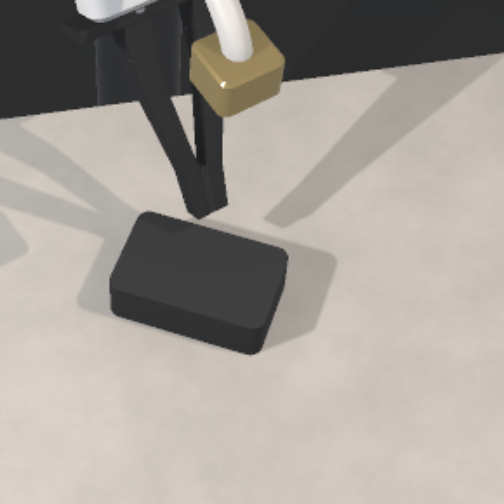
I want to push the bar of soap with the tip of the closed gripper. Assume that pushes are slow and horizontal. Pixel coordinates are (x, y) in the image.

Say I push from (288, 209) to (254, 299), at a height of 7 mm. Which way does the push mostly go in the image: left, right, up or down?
down

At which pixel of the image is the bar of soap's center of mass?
(198, 282)

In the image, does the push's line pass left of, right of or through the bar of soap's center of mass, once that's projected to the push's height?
Right of it

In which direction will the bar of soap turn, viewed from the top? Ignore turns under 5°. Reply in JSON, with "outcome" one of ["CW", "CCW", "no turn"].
{"outcome": "CW"}
